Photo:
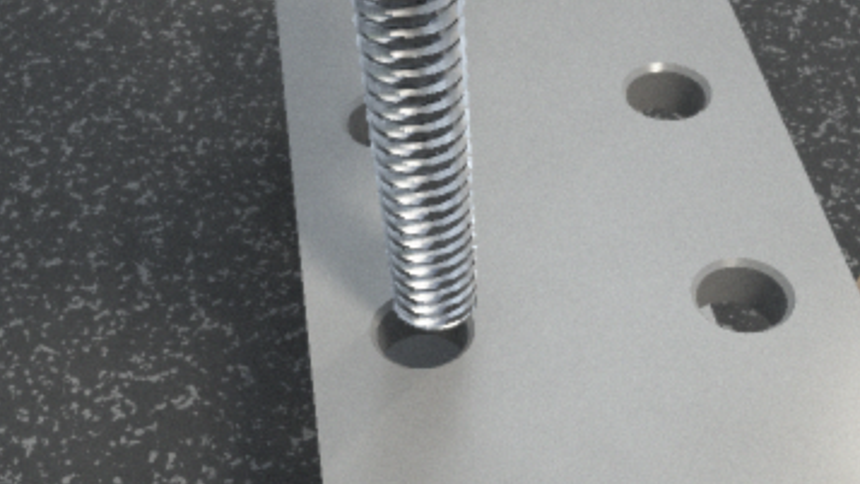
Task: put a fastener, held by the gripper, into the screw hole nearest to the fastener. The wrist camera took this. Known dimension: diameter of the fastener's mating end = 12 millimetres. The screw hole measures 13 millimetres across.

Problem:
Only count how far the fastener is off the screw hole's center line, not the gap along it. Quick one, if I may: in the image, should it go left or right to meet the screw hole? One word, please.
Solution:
left
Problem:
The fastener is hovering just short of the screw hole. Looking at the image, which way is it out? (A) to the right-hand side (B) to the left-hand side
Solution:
A
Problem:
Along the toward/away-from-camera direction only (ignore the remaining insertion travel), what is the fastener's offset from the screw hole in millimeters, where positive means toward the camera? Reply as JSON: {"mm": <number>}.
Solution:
{"mm": -2}
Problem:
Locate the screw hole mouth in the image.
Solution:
[422, 329]
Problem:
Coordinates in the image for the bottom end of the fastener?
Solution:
[435, 302]
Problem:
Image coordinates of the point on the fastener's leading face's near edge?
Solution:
[436, 332]
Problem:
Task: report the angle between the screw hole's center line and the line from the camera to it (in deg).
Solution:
44
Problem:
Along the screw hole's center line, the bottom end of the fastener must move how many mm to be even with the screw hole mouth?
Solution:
3 mm
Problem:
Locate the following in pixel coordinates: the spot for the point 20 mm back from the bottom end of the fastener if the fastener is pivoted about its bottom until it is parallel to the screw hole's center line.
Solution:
[433, 183]
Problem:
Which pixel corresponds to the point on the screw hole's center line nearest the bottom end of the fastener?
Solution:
[421, 313]
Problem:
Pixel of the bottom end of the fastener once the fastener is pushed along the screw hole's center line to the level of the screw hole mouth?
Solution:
[436, 317]
